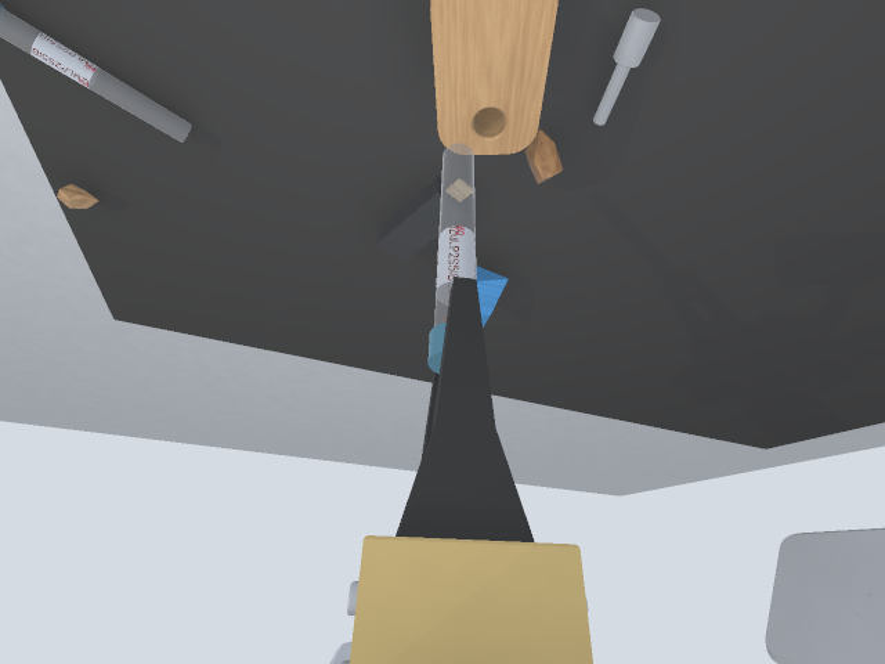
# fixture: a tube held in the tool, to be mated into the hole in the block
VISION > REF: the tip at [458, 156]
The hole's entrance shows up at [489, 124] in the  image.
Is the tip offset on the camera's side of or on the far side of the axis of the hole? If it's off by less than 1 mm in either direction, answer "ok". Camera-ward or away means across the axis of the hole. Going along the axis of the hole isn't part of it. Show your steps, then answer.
Tip at [458, 156], hole at [489, 124]
Gap along the axis ≈ 24.8 mm
Pushed straight in, it lands at [459, 115]
Its miss has a component of 10.7 px towards the camera
Scale that way ≈ 2.31 px/mm
Offset = 10.7 / 2.31 = 4.6 mm
Answer: camera's side

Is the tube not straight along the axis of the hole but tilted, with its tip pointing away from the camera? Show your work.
If it were straight, the tube would be seen about 38° from end-on
It's seen about 34° from end-on
Its back end leans 38 - 34 = 4° towards the camera, so its tip points away from the camera
Answer: yes

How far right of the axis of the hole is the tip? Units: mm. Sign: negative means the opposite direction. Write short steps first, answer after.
Tip at [458, 156], hole at [489, 124]
Gap along the axis ≈ 24.8 mm
Pushed straight in, it lands at [459, 115]
Its miss has a component of 30.1 px left
Scale that way ≈ 2.48 px/mm
Offset = 30.1 / 2.48 = 12.1 mm
Answer: -12.1
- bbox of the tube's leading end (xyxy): [444, 143, 472, 168]
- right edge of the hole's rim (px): [505, 123]
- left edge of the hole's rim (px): [473, 125]
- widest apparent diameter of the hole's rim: 33 px
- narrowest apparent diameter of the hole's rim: 29 px
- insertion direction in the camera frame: [0.03, -0.87, 0.50]
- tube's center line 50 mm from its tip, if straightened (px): [456, 261]
